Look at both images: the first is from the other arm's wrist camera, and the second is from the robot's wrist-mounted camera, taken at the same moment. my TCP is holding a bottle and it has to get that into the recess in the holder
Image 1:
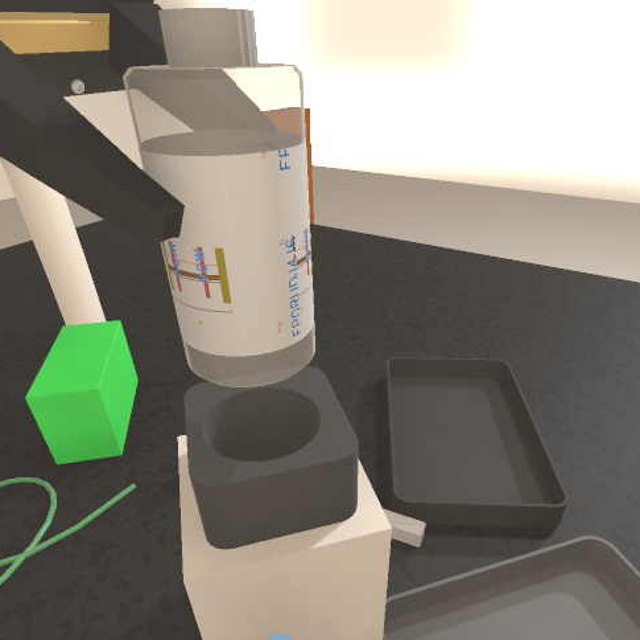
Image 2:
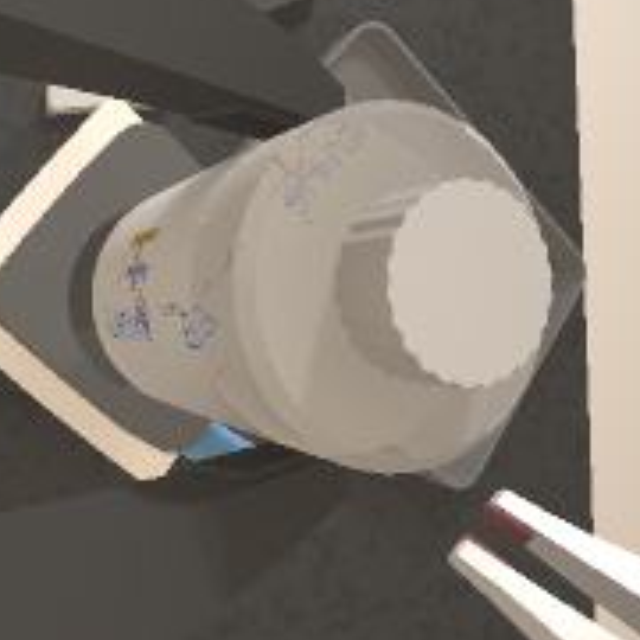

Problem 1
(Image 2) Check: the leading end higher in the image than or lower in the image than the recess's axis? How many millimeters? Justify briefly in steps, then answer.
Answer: Leading end at (193, 297), recess at (158, 299)
Gap along the axis ≈ 32.8 mm
Pushed straight in, it lands at (156, 299)
Its miss has a component of 0.3 px up in the image
Scale that way ≈ 3.82 px/mm
Offset = 0.3 / 3.82 = 0.1 mm
Final answer: Higher, 0.1 mm
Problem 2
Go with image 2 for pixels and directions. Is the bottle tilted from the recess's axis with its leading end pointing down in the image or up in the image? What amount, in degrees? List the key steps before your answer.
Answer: Leading end at (193, 297)
50 mm back along its center line: (280, 292)
If it were straight, that would be at (280, 290)
The difference has a component of 1.8 px down in the image
At about 5.83 px/mm, that's 1.8 / 5.83 = 0.3 mm
Its tail end leans asin(0.3 / 50) = 0° that way
Final answer: 0°
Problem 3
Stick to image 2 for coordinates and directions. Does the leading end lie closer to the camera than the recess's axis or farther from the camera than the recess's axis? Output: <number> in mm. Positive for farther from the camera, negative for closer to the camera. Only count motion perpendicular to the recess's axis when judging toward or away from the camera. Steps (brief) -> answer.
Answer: Image 2: leading end at (193, 297), recess at (158, 299)
Image 1: leading end at (252, 354), recess at (262, 421)
Let g be the gap along the axis, d the offset away from image 2's camera, and s the offset downward in image 2
s ≈ -0.1 mm
In image 2 it looks 8.2 mm out along the axis: 0.27 g + 0.96 d = 8.2
In image 1 it looks 26.1 mm out along the axis: 0.79 g - 0.4 d - 0.46 s = 26.1
Solving: g = 32.7 mm, d = -0.6 mm
Final answer: -0.6
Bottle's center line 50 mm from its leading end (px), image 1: (235, 223)
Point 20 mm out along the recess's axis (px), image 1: (257, 382)
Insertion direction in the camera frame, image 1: [0.01, 0.82, 0.58]
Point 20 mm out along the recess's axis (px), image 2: (179, 298)
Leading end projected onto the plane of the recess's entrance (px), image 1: (261, 420)
